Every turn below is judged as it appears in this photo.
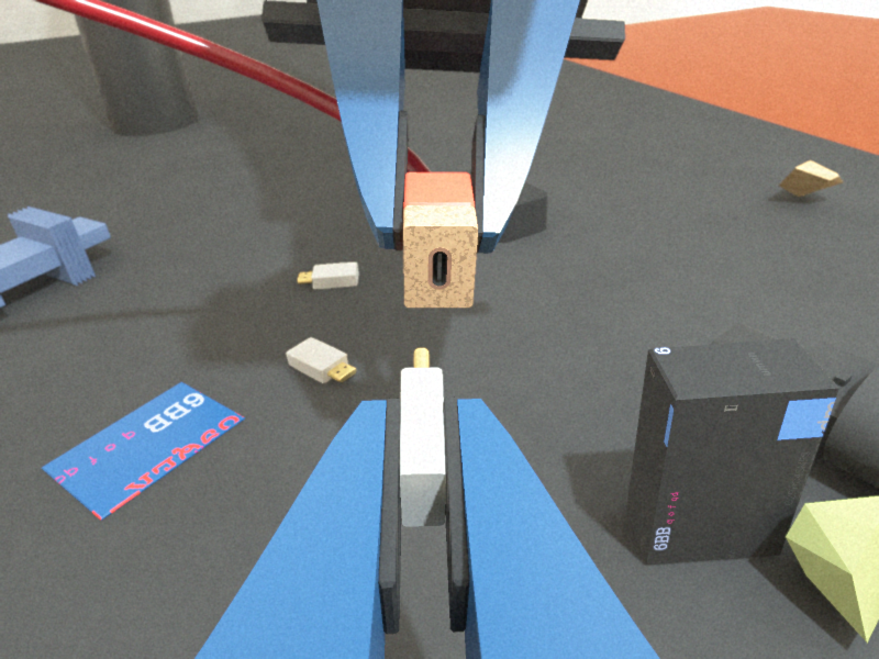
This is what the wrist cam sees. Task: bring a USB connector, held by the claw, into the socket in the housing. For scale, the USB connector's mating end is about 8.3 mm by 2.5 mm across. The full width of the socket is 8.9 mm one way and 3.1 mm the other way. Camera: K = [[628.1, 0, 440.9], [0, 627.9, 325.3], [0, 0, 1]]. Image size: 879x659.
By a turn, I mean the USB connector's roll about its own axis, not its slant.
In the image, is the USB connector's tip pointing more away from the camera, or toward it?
Away
